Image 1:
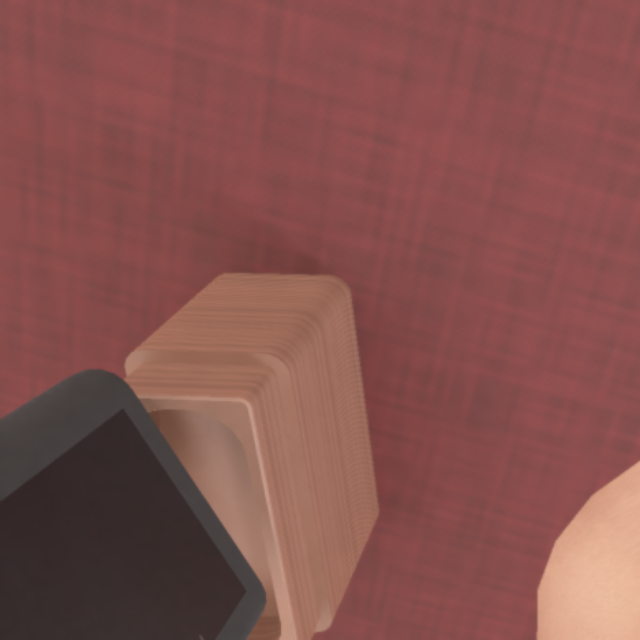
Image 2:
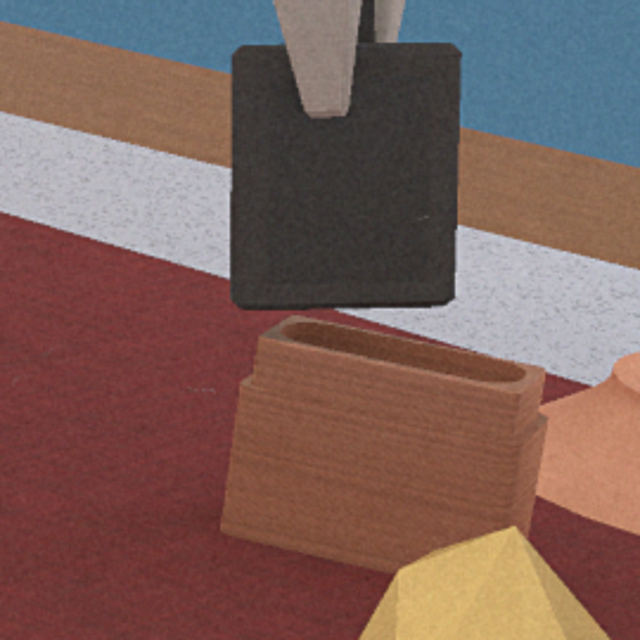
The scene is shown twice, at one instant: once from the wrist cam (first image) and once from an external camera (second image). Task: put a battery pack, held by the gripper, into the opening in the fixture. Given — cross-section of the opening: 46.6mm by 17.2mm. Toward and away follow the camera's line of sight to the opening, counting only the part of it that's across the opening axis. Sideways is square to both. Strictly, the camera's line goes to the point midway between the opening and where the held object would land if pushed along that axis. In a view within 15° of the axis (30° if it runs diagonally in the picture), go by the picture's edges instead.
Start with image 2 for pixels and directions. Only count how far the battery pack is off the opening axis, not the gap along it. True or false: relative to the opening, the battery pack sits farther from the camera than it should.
True

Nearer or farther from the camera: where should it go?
nearer

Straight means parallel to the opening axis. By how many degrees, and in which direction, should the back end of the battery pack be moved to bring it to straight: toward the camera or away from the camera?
5°, toward the camera

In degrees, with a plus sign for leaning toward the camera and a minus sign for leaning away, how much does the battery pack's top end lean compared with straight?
-5°

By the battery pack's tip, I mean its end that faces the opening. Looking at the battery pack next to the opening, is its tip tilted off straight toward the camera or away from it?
Its tip is tilted off toward the camera.

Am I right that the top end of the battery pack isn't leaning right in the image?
Yes

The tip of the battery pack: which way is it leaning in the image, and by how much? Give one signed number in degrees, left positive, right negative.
-7°

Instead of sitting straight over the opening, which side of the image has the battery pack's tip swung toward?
Right

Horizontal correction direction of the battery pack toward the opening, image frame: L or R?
R
